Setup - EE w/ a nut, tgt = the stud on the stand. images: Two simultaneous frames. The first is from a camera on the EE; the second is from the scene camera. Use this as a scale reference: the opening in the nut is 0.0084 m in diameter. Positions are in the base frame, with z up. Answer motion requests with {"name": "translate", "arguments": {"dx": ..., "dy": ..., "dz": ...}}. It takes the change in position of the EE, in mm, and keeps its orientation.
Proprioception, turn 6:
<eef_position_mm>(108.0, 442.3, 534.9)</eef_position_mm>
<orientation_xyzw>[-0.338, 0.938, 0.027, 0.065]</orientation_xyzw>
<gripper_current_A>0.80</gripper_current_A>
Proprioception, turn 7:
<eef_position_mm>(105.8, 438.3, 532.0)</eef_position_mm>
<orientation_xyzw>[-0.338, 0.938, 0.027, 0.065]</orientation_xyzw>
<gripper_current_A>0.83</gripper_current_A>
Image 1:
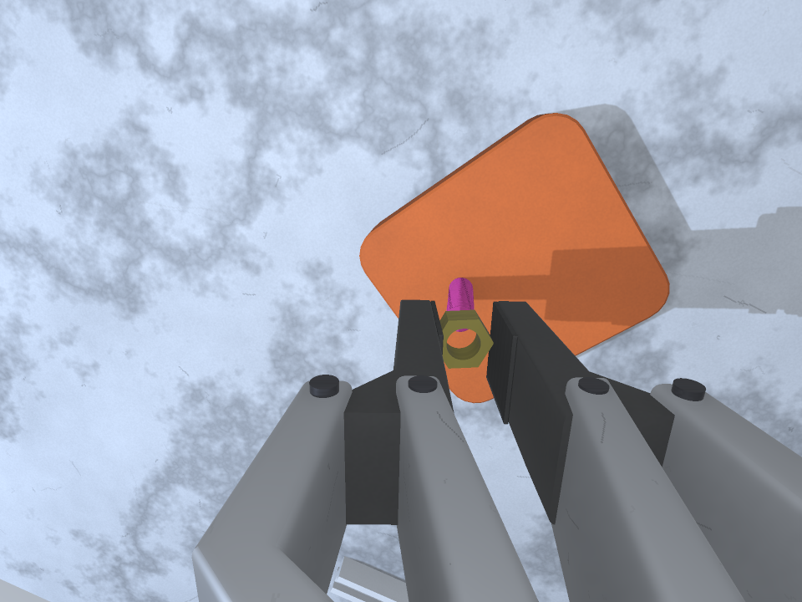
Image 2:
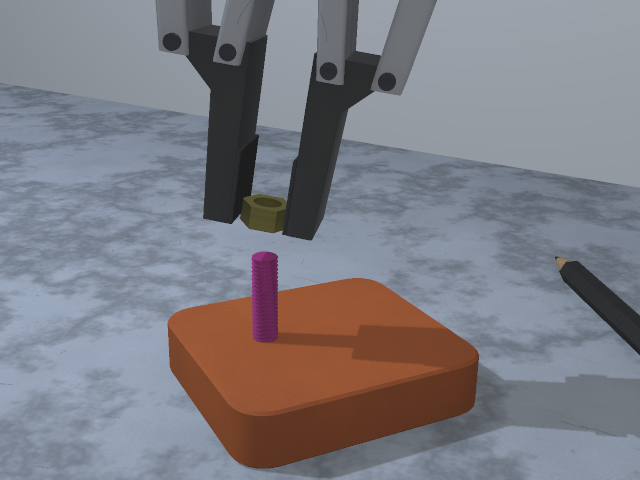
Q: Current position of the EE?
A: (105.8, 438.3, 532.0)
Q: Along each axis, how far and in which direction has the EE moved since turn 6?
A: (-2.2, -4.0, -2.9)
